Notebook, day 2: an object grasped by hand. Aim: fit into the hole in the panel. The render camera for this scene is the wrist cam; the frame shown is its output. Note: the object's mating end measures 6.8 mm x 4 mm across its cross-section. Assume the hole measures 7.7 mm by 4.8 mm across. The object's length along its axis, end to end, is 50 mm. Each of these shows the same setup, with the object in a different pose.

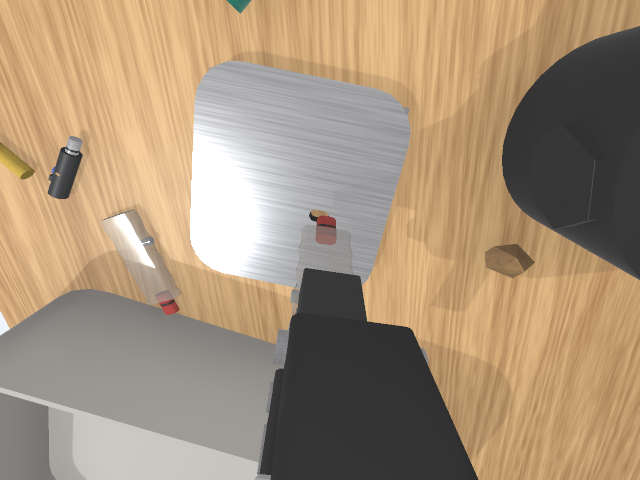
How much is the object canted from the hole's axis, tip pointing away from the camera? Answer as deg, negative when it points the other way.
-15
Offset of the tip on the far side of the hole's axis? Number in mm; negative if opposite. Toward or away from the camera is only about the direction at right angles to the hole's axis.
-2.1
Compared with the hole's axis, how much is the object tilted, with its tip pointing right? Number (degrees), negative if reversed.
-4
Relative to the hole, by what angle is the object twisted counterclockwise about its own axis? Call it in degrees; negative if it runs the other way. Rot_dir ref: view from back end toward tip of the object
1
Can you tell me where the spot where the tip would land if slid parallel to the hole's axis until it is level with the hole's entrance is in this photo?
[327, 212]

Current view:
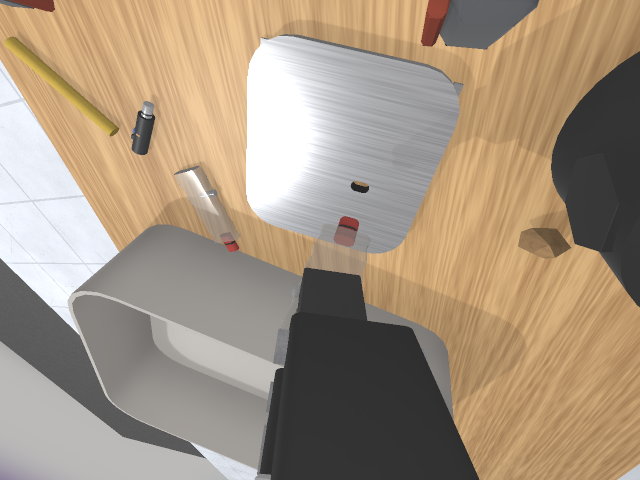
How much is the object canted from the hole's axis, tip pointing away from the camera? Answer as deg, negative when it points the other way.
0
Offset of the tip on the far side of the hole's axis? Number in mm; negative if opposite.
0.0
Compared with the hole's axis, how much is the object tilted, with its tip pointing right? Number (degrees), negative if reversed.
0
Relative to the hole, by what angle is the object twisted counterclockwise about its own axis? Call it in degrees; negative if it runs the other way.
0
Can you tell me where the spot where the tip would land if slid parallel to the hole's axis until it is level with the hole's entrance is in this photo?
[360, 187]

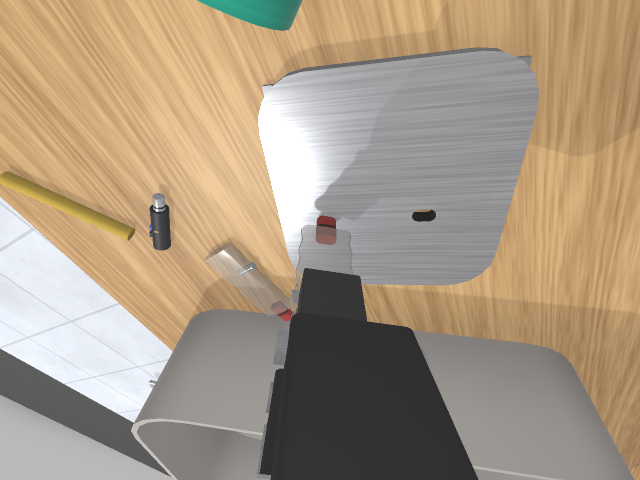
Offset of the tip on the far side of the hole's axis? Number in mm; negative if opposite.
0.6
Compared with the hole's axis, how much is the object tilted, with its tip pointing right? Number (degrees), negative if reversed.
-5
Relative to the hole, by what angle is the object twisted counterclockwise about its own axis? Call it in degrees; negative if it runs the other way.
-17
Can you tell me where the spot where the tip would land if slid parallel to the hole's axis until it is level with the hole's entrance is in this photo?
[326, 219]

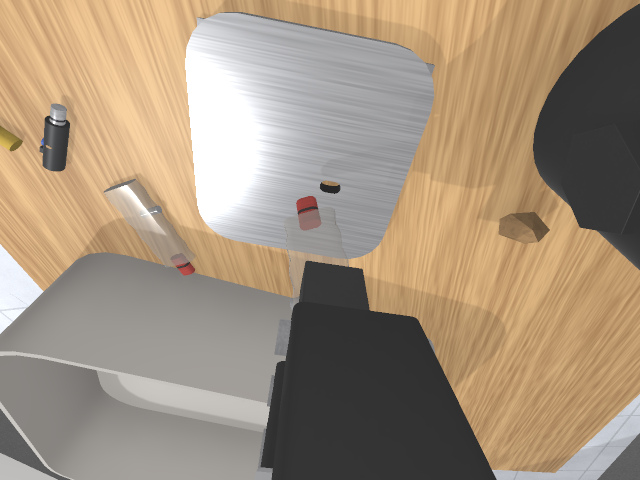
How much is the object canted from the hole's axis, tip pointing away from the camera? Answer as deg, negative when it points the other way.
-11
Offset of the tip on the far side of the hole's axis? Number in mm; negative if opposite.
-0.5
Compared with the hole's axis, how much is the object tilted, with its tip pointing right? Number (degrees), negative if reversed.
-14
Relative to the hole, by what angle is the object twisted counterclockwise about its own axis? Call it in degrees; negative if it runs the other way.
23
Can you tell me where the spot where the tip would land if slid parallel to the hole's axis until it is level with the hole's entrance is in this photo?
[309, 183]

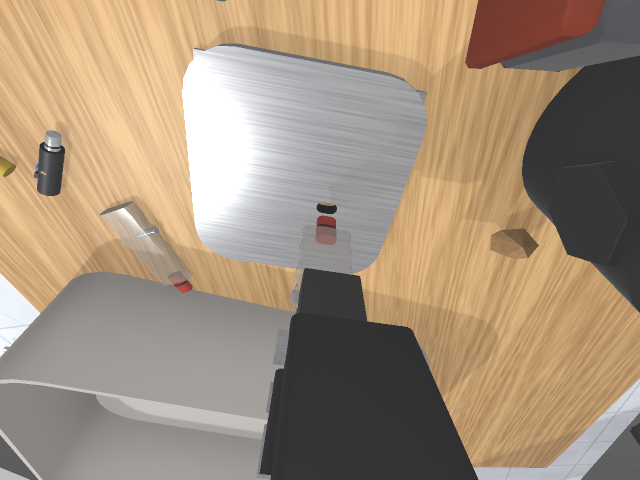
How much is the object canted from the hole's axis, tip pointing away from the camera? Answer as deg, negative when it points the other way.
0
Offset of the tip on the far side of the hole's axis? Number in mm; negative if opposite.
0.0
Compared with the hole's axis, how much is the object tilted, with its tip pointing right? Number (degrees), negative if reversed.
0
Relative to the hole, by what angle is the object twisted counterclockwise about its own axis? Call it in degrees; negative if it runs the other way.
0
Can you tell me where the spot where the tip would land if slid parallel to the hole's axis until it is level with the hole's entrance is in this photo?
[326, 208]

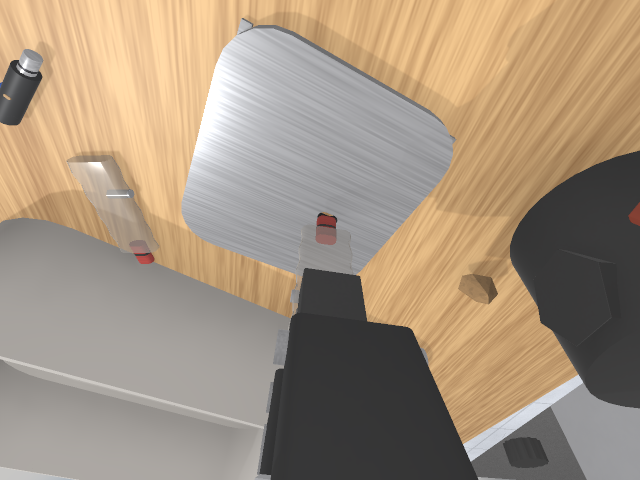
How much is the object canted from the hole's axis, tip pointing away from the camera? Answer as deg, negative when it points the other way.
3
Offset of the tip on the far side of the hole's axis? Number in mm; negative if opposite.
-2.4
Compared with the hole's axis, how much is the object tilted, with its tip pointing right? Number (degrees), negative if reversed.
0
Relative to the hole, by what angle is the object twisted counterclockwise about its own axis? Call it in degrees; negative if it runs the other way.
17
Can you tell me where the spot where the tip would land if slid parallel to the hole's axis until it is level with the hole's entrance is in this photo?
[326, 213]
